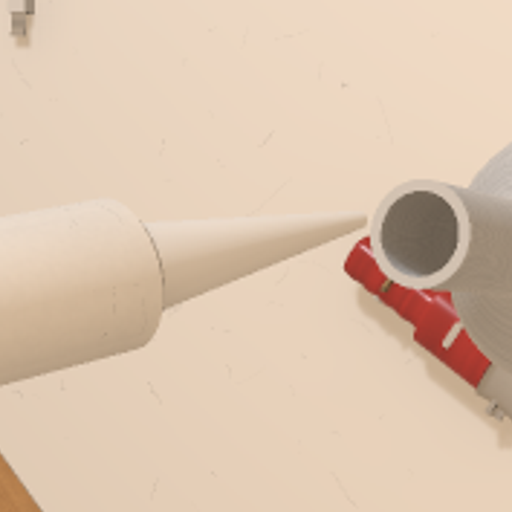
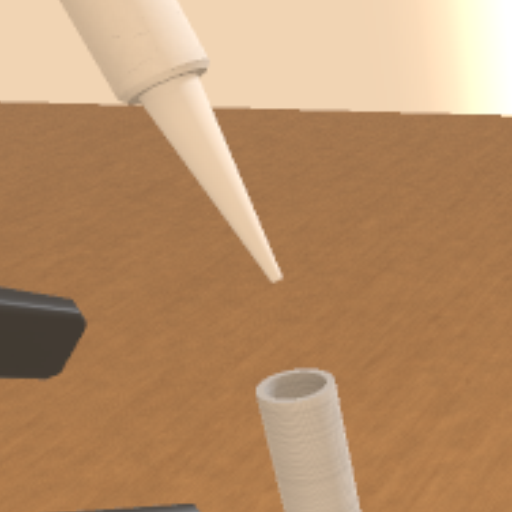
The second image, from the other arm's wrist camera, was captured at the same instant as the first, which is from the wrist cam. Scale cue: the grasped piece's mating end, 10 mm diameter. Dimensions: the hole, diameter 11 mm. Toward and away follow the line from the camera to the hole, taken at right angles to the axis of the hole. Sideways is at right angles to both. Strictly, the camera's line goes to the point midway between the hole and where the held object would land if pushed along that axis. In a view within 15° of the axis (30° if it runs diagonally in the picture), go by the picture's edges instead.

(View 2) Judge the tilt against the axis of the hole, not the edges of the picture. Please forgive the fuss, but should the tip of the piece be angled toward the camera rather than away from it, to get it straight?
No
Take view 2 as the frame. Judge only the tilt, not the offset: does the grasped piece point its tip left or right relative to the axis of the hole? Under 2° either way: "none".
right
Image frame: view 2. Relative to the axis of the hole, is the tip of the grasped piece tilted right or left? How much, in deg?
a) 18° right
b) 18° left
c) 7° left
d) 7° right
a
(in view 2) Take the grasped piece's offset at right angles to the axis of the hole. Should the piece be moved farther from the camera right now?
Yes
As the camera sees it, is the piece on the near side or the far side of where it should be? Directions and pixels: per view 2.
the near side
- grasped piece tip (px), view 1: (361, 219)
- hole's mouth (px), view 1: (419, 234)
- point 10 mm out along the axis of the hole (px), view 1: (386, 229)
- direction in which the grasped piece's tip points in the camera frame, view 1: [0.74, -0.27, 0.62]
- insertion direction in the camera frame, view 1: [0.46, -0.09, 0.88]
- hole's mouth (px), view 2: (295, 385)
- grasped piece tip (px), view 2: (277, 280)
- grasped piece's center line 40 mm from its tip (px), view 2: (144, 45)
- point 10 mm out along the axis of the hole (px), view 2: (284, 334)
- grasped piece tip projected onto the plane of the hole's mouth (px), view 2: (300, 387)
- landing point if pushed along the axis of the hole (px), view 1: (430, 230)
